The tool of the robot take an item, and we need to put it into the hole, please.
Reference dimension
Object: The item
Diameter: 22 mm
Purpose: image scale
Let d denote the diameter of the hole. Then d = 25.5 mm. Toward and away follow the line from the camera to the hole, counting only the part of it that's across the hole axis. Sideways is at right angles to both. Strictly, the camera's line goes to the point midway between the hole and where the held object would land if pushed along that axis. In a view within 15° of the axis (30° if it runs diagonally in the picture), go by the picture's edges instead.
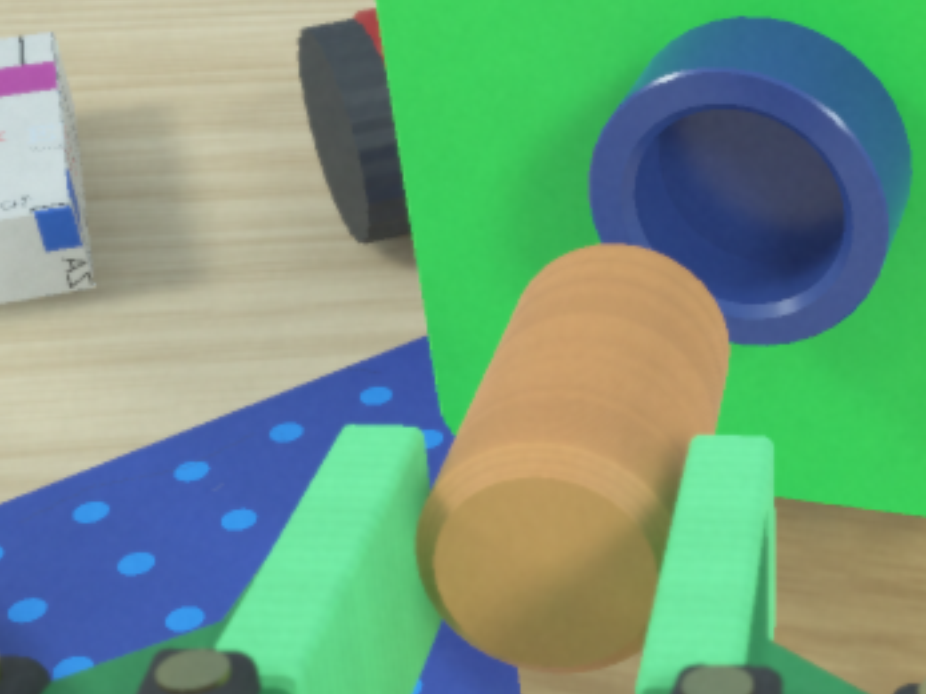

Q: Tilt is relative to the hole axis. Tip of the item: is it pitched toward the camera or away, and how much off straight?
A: Away, 12°
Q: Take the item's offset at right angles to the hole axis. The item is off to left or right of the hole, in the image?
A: Left
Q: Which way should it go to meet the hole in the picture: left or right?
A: Right
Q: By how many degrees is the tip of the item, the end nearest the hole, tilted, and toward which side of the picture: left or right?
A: 5° to the left
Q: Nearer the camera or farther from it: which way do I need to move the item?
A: Farther from it.
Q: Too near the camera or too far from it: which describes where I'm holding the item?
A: Too near the camera.
